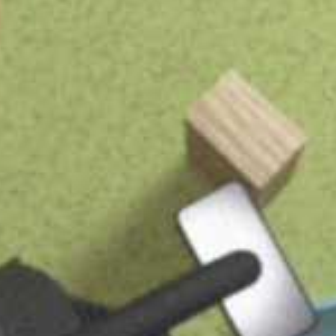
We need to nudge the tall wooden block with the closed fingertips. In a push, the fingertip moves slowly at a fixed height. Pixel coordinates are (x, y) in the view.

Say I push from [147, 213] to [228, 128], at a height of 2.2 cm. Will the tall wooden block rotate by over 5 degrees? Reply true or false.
true
